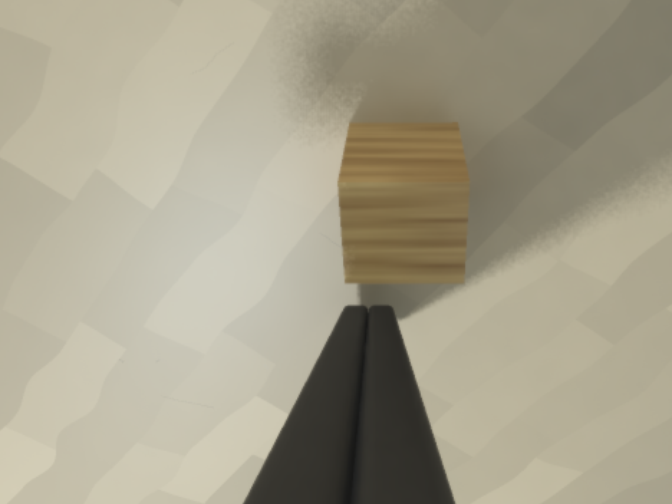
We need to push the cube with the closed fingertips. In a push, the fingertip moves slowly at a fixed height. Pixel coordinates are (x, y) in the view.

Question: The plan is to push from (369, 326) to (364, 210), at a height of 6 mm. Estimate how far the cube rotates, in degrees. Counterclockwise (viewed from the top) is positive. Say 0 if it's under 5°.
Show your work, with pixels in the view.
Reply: In the view, it goes mostly up.
The center of mass is at (403, 199). Projected to the push's height, it's at (403, 182).
The push's line passes left of the center of mass.
Pushing up, left of the center of mass, turns it clockwise.
Answer: -12
